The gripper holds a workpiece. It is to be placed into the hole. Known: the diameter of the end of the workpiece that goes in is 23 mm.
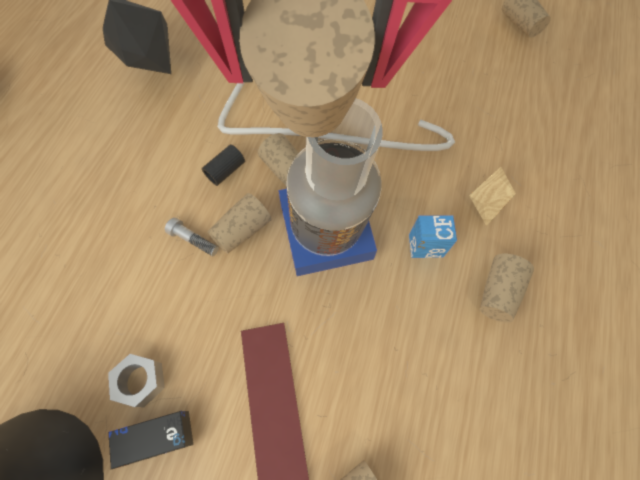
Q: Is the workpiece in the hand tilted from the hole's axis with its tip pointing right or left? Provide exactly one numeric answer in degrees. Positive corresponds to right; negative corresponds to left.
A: 1
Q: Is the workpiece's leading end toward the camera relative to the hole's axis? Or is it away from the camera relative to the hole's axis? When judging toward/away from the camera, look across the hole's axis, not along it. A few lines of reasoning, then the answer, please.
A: Tip at (312, 100), hole at (344, 129)
Gap along the axis ≈ 38.9 mm
Pushed straight in, it lands at (309, 162)
Its miss has a component of 37.2 px toward the camera
Scale that way ≈ 2.47 px/mm
Offset = 37.2 / 2.47 = 15.1 mm
So: toward
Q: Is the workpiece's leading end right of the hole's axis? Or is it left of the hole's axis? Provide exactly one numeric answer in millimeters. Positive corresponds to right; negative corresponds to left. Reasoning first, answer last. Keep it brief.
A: Tip at (312, 100), hole at (344, 129)
Gap along the axis ≈ 38.9 mm
Pushed straight in, it lands at (309, 162)
Its miss has a component of 30.5 px left
Scale that way ≈ 2.71 px/mm
Offset = 30.5 / 2.71 = 11.3 mm
So: -11.3
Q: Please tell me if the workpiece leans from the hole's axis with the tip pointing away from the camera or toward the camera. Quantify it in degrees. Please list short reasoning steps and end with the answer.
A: Tip at (312, 100)
30 mm back along its center line: (308, 53)
If it were straight, that would be at (315, 13)
The difference has a component of 36.6 px toward the camera
At about 4.26 px/mm, that's 36.6 / 4.26 = 8.6 mm
Its rear end leans asin(8.6 / 30) = 17° that way, so its tip points away from the camera
So: 17 degrees away
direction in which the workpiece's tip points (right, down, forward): [0.01, -0.04, 1.00]
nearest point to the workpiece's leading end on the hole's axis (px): (358, 58)
